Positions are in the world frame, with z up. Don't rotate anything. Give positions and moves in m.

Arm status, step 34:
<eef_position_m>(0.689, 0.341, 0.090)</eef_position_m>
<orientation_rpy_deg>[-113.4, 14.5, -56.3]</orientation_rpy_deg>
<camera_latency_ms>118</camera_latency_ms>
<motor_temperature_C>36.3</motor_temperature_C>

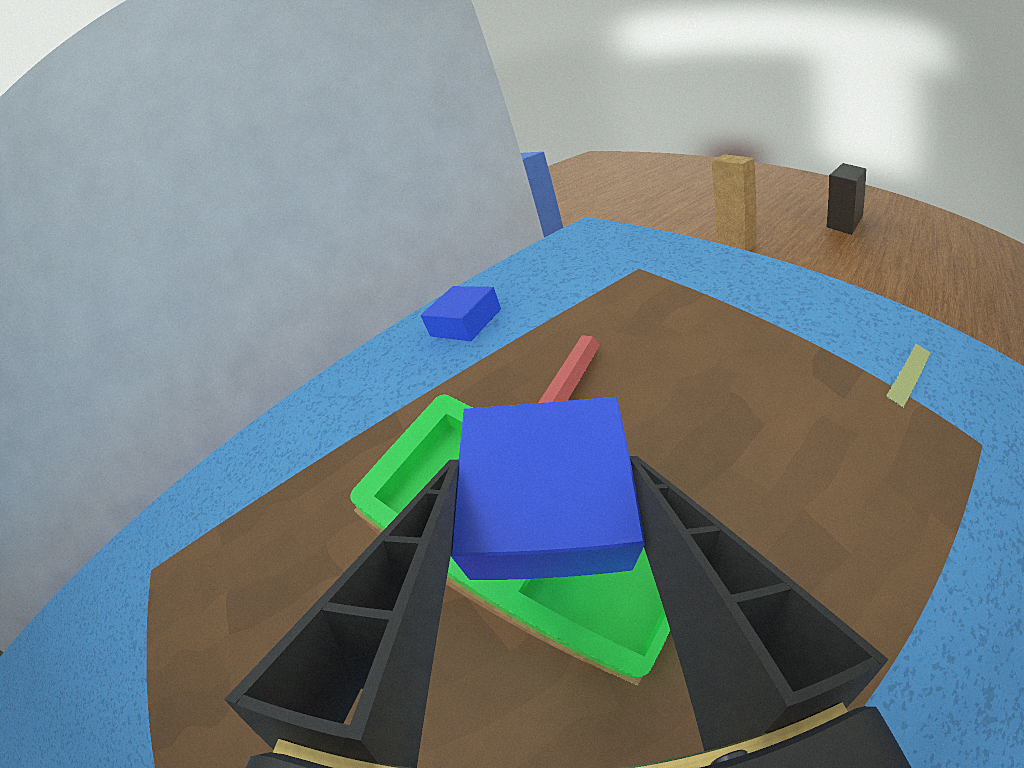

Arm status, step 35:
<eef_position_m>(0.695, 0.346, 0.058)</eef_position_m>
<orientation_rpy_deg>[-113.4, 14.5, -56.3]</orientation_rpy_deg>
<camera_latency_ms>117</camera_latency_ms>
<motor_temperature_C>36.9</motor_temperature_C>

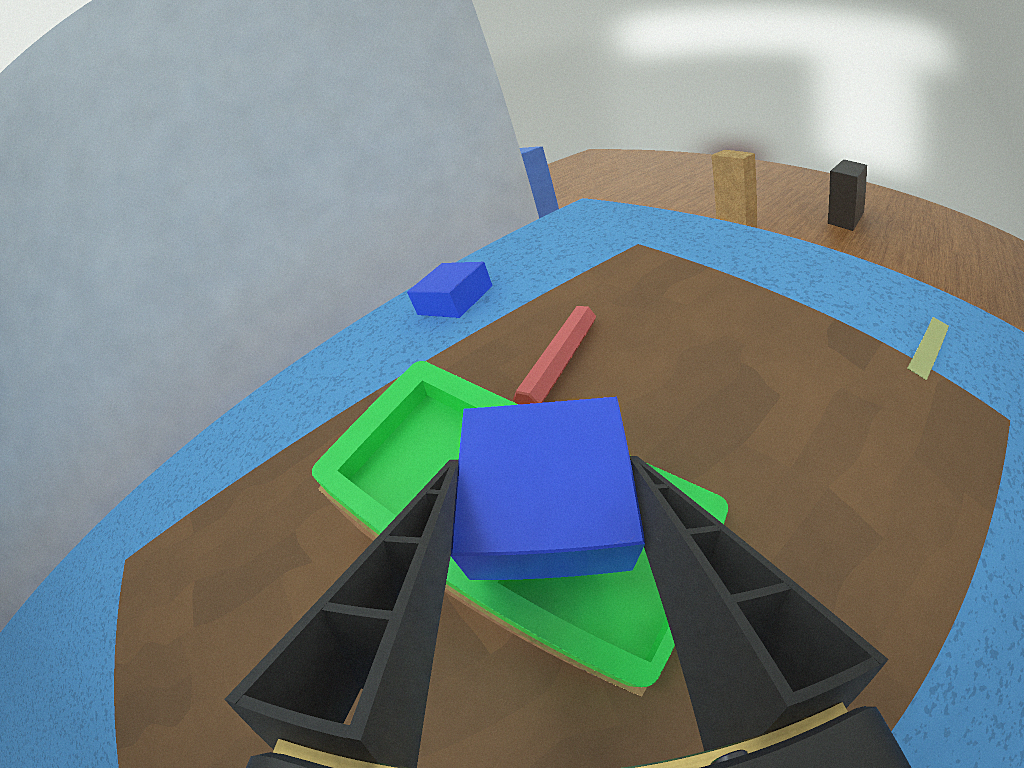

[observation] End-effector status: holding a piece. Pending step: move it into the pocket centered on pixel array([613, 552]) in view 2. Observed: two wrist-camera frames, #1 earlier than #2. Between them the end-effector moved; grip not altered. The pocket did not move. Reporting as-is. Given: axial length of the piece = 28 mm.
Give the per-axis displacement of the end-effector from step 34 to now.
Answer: (0.006, 0.005, -0.032)
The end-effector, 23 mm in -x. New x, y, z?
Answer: (0.672, 0.346, 0.058)
